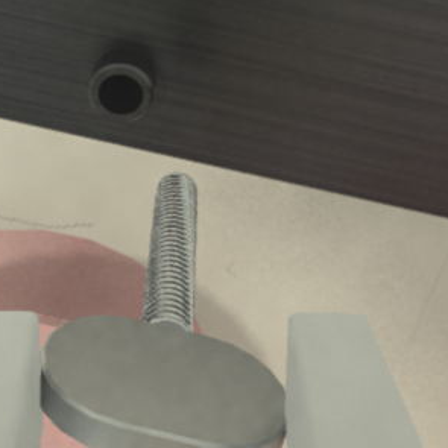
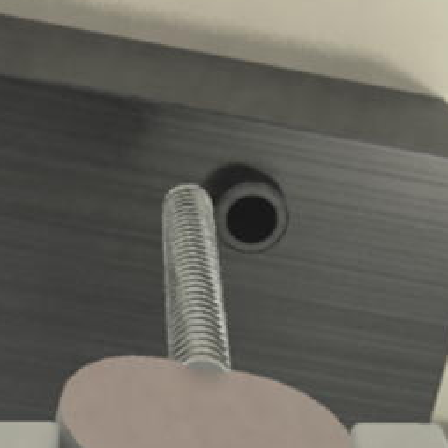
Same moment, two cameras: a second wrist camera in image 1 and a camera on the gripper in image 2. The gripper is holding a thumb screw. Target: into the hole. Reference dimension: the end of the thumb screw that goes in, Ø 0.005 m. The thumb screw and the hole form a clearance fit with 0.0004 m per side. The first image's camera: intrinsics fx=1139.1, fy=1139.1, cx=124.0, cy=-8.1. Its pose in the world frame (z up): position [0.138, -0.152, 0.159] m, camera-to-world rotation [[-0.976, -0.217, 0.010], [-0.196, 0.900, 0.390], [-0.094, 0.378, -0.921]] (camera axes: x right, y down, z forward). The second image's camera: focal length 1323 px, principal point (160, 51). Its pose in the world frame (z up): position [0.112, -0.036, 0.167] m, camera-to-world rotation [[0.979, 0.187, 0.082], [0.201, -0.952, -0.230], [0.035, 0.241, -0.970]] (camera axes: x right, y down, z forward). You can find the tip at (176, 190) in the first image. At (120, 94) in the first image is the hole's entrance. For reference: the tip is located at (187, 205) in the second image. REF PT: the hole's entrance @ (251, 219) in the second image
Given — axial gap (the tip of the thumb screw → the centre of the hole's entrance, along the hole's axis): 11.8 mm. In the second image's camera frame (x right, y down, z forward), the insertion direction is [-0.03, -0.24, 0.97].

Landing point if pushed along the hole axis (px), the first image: (181, 140)
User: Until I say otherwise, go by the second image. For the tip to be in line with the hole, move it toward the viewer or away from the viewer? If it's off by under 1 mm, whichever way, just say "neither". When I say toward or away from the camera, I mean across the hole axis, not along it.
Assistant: Away
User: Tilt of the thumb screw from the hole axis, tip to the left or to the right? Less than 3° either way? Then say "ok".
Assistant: ok
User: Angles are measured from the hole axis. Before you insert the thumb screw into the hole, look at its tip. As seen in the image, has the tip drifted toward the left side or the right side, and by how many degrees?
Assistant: The right side, 2 degrees
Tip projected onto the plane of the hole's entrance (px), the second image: (181, 166)
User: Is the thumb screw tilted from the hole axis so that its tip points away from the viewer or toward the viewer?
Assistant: Toward
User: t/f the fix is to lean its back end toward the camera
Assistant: true
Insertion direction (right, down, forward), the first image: [0.09, -0.38, 0.92]
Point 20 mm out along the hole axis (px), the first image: (102, 179)
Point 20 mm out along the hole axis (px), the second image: (273, 296)
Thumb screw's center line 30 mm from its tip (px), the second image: (200, 378)
